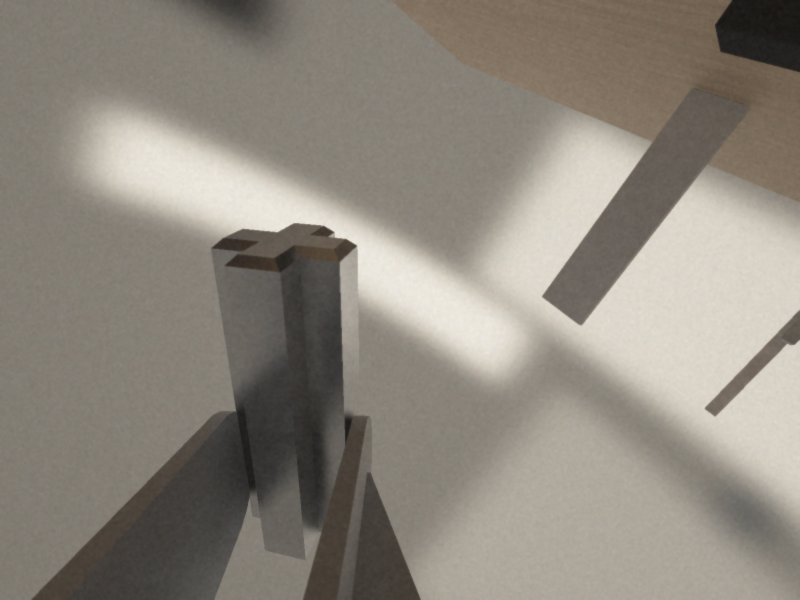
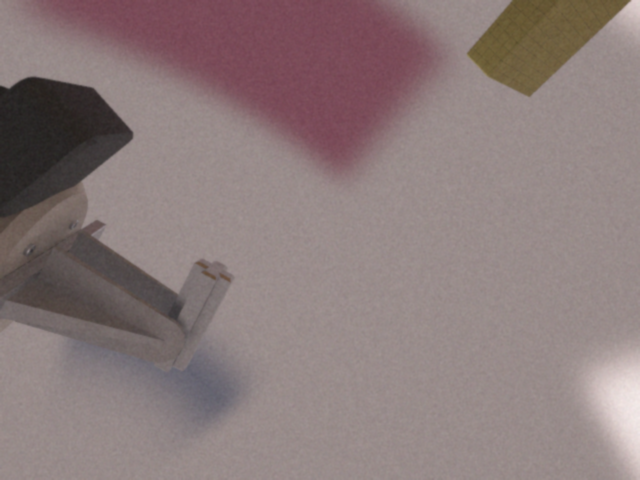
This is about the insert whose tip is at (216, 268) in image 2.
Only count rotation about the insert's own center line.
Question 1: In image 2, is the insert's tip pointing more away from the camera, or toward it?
Toward

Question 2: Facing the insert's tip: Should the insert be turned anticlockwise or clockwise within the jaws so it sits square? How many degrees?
Anticlockwise, 11°

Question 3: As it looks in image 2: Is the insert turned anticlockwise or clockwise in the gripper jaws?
Clockwise

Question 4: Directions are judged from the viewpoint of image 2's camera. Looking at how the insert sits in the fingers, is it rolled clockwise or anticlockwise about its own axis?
Clockwise

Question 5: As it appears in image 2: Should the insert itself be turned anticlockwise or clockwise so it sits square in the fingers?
Anticlockwise
